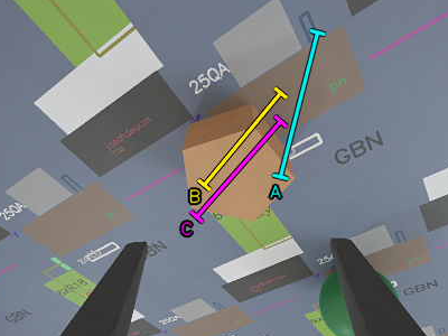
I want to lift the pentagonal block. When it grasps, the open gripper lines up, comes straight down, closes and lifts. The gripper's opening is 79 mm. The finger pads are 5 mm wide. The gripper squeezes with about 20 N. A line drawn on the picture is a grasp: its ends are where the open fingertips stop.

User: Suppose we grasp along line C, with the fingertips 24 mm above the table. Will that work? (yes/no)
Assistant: yes
